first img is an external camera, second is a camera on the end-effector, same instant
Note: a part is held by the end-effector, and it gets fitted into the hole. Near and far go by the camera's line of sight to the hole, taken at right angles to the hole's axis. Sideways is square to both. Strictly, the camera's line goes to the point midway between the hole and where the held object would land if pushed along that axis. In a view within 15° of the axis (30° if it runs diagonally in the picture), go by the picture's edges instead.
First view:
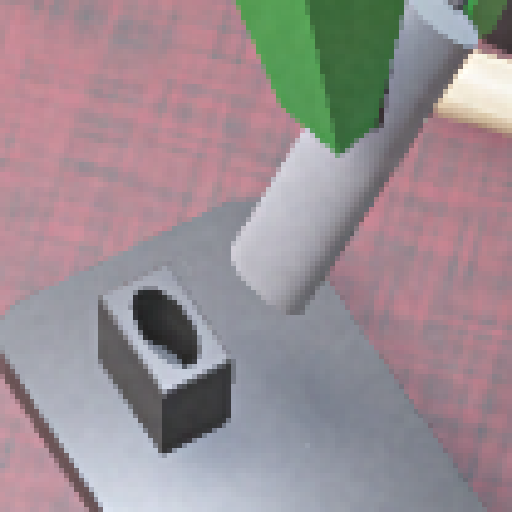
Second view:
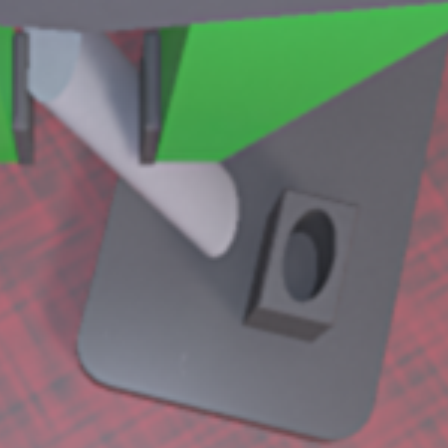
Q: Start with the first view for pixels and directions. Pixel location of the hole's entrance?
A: (166, 327)

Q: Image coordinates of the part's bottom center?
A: (266, 280)

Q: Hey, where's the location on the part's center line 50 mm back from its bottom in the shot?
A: (427, 26)

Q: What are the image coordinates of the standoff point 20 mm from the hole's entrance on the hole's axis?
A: (168, 250)

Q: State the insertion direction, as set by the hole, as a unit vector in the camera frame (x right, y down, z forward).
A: [-0.05, 0.38, 0.92]

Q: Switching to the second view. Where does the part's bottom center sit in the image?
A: (214, 210)

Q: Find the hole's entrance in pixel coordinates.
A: (309, 255)

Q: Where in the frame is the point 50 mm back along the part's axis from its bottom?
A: (63, 55)

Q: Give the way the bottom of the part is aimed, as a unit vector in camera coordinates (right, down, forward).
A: [0.42, 0.28, 0.86]

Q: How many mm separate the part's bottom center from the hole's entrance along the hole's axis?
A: 3.4 mm

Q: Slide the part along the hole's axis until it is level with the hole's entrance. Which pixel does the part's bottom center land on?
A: (212, 216)

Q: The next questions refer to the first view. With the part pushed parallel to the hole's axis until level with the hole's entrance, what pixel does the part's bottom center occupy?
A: (265, 293)

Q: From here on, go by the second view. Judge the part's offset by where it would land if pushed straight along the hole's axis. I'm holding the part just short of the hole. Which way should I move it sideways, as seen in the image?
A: Right.

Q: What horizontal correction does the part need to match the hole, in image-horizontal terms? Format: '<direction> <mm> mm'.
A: right 15.1 mm

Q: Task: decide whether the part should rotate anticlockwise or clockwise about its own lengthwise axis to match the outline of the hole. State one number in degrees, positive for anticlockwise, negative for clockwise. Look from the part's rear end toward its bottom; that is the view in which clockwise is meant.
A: -14.1

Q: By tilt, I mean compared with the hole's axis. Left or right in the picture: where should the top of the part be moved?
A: Right
